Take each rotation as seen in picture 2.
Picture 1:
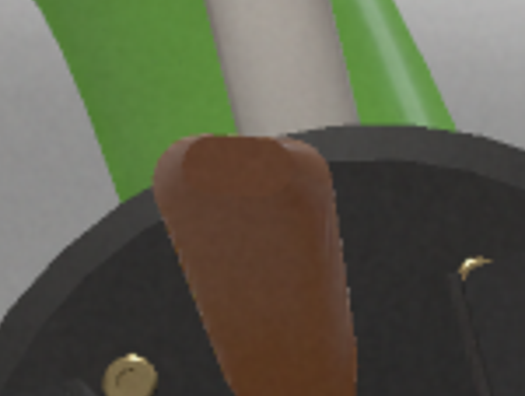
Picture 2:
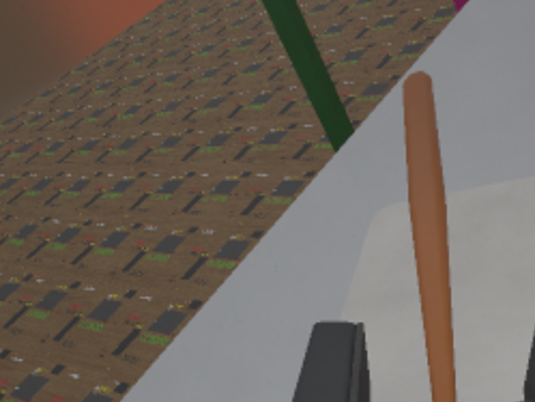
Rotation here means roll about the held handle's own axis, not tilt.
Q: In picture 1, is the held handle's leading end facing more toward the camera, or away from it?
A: Toward
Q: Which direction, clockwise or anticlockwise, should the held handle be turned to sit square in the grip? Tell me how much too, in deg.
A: Clockwise, 18.5 degrees
